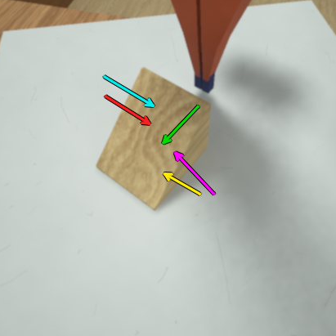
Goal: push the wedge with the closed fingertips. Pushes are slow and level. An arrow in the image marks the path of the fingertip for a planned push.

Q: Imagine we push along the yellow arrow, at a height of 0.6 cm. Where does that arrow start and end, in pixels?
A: From (199, 193) to (164, 173)

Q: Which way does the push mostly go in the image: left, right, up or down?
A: left

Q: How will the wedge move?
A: It slides, and turns clockwise by about 15° (seen from above).
